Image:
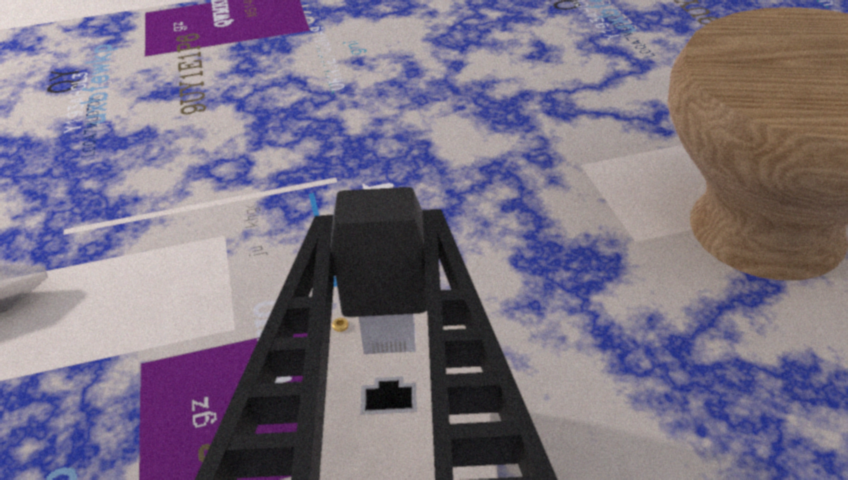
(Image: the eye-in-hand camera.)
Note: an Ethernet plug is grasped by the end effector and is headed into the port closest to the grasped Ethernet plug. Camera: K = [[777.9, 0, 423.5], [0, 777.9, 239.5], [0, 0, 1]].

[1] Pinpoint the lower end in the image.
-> (389, 342)
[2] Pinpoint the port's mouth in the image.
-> (388, 398)
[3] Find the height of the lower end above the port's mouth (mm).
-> 26.7
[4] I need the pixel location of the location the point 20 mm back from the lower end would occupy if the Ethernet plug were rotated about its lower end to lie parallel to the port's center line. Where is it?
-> (383, 279)
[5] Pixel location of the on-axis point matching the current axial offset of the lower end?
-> (380, 327)
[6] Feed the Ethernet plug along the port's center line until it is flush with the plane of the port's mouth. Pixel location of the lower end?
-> (397, 412)
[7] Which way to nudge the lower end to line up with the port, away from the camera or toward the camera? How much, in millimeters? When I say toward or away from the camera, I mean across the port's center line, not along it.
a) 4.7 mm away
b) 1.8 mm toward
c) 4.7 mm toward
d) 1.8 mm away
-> a
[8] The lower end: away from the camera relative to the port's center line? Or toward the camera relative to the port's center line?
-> Toward
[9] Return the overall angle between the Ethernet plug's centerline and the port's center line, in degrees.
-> 0
